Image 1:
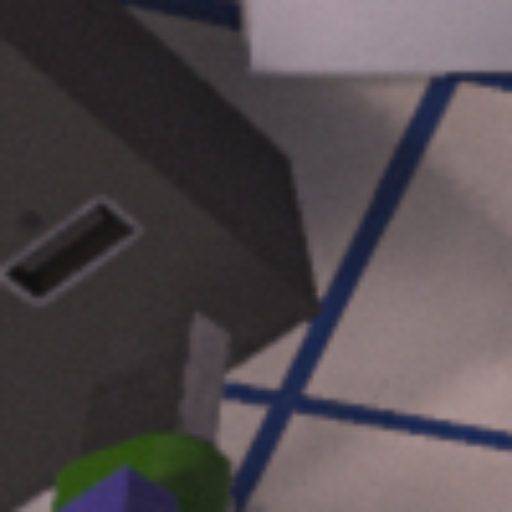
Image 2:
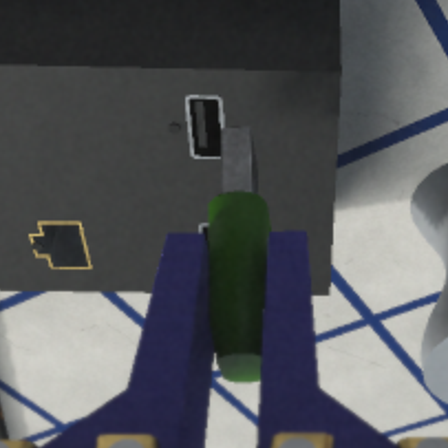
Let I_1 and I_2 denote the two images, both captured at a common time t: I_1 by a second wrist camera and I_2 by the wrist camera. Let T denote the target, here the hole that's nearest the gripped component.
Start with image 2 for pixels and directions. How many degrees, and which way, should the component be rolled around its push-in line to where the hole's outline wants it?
3° clockwise.
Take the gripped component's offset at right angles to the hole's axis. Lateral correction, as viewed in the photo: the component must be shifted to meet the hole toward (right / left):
Left
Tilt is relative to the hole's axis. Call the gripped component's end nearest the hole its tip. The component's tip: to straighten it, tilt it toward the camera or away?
Away, by 17°.
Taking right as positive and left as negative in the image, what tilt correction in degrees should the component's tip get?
6°
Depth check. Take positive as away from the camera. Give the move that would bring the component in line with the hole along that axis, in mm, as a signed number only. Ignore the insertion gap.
+6
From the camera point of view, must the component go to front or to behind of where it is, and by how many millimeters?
To behind, 6 mm
